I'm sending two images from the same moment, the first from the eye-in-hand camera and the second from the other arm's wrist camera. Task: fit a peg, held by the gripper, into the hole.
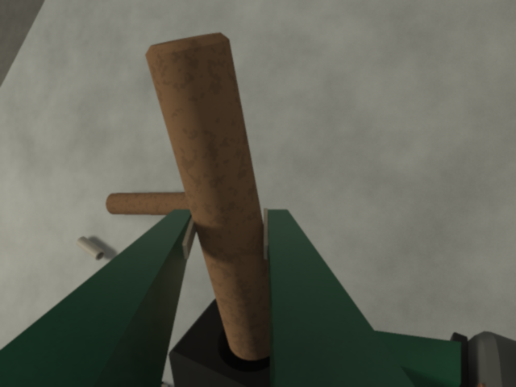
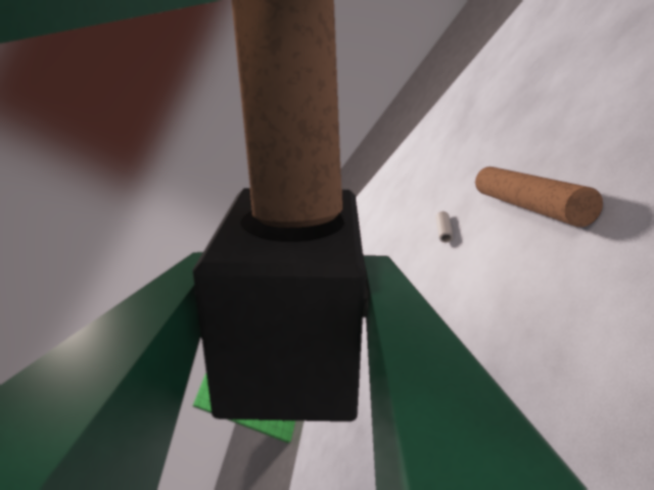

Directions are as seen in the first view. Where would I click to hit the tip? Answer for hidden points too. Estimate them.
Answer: (256, 338)
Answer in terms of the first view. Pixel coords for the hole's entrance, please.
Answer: (250, 342)
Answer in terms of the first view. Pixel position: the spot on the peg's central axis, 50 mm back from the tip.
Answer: (232, 236)
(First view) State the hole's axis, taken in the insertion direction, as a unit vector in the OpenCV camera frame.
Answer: [0.01, 0.88, 0.47]
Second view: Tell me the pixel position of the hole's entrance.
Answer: (293, 220)
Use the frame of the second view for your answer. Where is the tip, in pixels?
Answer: (298, 217)
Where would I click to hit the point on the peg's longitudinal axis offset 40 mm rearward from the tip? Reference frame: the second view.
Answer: (286, 43)
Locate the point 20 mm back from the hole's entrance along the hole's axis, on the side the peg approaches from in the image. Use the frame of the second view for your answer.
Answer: (291, 141)
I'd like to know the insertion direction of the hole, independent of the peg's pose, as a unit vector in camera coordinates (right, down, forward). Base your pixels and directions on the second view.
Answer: [-0.01, 0.90, 0.43]
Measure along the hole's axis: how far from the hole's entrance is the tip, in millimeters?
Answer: 1.6 mm
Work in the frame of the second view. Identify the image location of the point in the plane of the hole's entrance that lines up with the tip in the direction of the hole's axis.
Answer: (298, 223)
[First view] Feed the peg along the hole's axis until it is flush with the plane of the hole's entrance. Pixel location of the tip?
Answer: (256, 341)
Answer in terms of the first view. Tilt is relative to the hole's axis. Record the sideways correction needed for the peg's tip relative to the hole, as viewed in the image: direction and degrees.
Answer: Left, 9°
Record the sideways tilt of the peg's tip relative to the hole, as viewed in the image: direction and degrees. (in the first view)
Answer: Right, 9°
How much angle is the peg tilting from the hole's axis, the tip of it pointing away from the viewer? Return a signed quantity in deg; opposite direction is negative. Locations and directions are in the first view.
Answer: -1
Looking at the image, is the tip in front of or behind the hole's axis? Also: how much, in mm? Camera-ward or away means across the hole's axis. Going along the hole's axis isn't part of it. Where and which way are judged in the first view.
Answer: Behind, 0.2 mm
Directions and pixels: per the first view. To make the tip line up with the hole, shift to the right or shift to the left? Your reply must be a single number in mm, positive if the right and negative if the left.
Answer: -2.6
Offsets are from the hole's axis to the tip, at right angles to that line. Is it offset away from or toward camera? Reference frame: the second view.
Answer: Toward
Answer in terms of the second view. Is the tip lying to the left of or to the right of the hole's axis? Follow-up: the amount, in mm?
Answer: Right, 1.2 mm
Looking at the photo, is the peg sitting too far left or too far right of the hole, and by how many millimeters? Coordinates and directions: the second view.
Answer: Too far right, 1.2 mm
